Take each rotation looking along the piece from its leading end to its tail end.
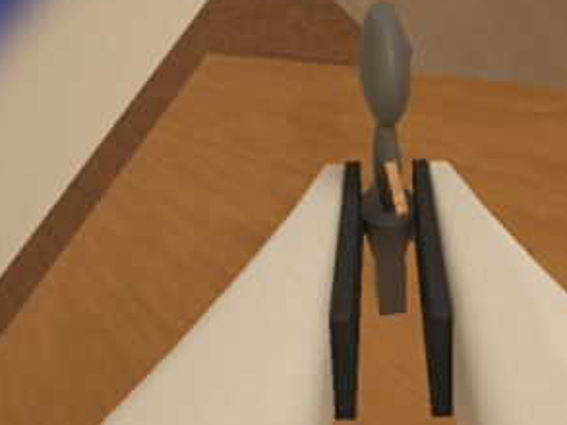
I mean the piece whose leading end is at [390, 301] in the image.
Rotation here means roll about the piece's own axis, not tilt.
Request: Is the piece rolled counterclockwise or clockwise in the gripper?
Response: Clockwise
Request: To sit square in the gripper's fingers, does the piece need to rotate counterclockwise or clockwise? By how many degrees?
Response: Counterclockwise, 7.5°
